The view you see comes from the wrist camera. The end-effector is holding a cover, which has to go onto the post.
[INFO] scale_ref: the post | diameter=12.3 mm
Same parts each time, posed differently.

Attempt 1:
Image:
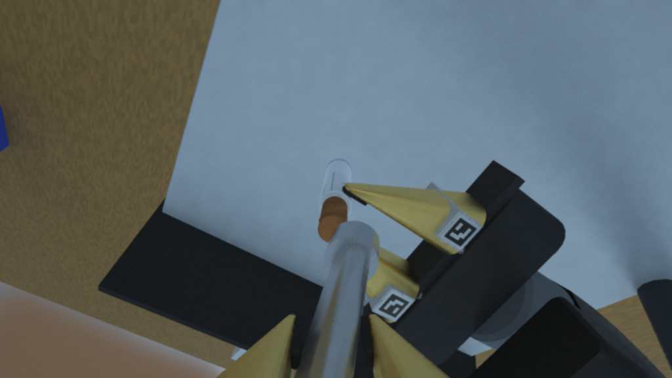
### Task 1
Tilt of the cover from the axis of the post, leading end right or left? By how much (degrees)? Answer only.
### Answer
Right, 7°
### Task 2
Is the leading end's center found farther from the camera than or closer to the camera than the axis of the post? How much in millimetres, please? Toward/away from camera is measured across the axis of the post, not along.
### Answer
Farther, 2.4 mm
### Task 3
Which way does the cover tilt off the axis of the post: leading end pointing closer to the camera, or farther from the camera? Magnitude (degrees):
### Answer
Closer, 3°
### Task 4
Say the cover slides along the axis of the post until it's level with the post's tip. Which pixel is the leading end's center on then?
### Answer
(354, 238)
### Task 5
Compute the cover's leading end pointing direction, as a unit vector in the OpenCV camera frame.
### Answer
[0.16, -0.34, 0.92]

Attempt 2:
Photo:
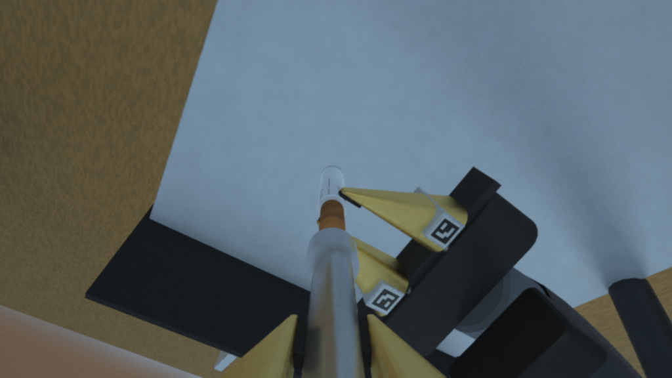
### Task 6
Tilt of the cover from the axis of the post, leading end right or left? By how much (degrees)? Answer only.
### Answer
0°
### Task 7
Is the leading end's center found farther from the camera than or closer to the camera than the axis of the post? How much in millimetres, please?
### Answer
0.0 mm
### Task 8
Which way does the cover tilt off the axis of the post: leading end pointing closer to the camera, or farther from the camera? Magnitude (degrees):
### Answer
0°
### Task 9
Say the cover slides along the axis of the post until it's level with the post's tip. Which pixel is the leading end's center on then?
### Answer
(332, 230)
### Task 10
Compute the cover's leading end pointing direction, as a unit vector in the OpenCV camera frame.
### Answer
[-0.01, -0.28, 0.96]

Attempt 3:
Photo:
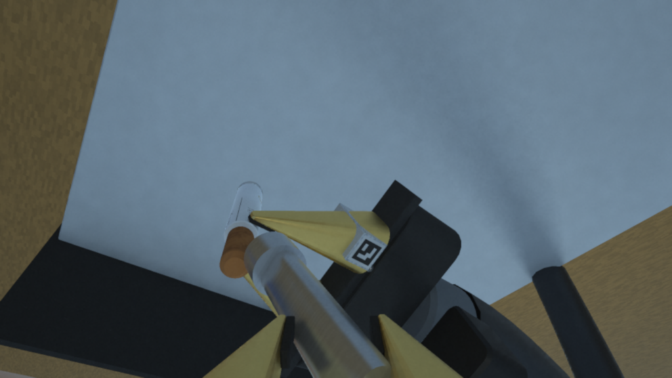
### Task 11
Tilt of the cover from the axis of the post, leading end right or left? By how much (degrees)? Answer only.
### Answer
Left, 17°
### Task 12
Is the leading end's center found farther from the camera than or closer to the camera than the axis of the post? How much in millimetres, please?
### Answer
Closer, 7.6 mm
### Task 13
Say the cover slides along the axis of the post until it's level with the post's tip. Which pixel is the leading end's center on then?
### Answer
(269, 251)
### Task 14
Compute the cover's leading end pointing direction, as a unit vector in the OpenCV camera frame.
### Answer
[-0.44, -0.25, 0.86]

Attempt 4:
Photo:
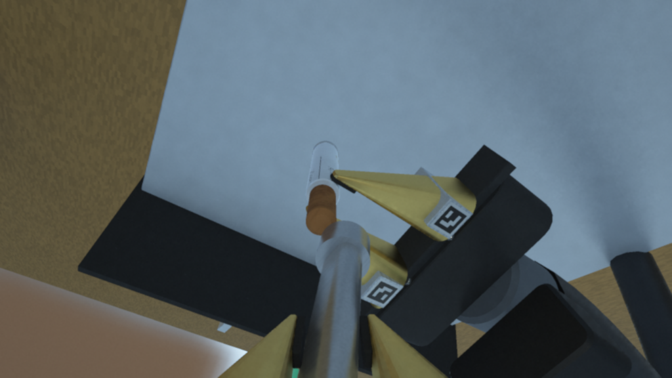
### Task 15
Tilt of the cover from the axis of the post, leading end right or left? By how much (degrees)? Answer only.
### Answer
Right, 6°
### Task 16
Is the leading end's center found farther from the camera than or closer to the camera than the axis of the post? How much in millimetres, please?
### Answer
Farther, 7.8 mm
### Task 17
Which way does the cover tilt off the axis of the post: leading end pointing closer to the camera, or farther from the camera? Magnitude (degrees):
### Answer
Farther, 1°
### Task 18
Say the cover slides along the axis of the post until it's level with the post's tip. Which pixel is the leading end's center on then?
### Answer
(345, 241)
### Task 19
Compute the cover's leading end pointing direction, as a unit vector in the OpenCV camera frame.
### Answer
[0.09, -0.34, 0.93]

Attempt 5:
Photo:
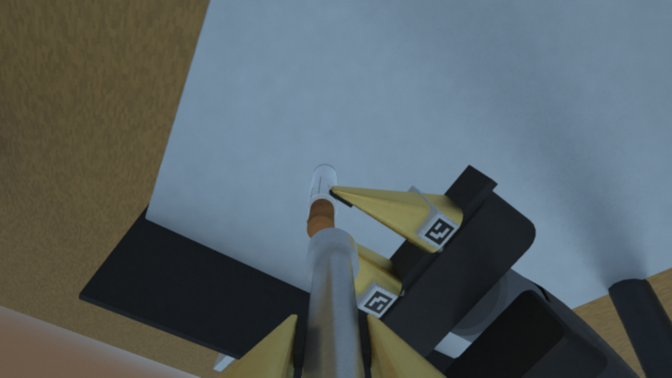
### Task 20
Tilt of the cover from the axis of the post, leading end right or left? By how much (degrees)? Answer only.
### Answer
0°
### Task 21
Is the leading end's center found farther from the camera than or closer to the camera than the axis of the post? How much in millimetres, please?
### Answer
Farther, 2.3 mm
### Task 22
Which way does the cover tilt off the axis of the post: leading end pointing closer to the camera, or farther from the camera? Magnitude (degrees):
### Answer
0°
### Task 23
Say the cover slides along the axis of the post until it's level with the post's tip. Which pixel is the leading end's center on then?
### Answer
(332, 236)
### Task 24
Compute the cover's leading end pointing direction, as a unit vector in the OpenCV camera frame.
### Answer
[-0.01, -0.28, 0.96]

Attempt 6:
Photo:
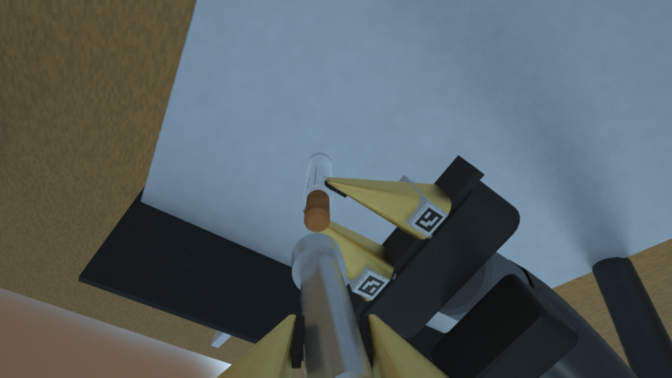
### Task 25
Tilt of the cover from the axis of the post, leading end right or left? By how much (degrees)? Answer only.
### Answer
Left, 5°
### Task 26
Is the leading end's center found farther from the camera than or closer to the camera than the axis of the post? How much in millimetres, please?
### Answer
Farther, 3.4 mm
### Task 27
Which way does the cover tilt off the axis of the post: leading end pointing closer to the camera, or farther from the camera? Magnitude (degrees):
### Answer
Farther, 6°
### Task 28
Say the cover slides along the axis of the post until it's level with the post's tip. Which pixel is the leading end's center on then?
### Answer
(317, 228)
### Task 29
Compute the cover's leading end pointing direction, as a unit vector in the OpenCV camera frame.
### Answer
[-0.12, -0.23, 0.97]

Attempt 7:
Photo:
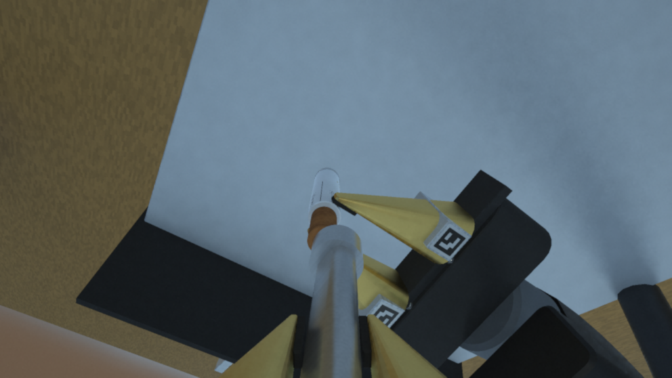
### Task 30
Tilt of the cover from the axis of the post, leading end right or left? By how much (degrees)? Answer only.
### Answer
Right, 2°
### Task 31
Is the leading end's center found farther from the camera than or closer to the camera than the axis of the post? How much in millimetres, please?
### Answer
Farther, 1.2 mm
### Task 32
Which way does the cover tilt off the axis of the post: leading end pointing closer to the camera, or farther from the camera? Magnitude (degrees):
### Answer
Closer, 2°
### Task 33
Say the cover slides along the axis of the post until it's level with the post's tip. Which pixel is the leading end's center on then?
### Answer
(337, 246)
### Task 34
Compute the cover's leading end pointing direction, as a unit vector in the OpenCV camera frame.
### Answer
[0.03, -0.30, 0.95]

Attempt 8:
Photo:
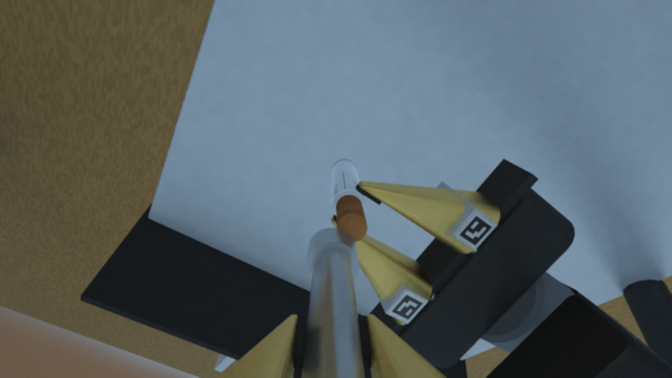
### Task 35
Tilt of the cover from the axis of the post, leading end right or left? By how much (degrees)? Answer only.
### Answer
0°
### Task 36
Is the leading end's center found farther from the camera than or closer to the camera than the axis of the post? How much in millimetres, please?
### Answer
Farther, 8.1 mm
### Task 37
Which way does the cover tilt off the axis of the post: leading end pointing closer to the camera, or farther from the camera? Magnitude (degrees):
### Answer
0°
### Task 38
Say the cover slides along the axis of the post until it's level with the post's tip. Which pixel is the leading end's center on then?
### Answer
(332, 250)
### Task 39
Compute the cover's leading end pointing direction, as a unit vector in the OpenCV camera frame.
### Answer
[-0.01, -0.28, 0.96]
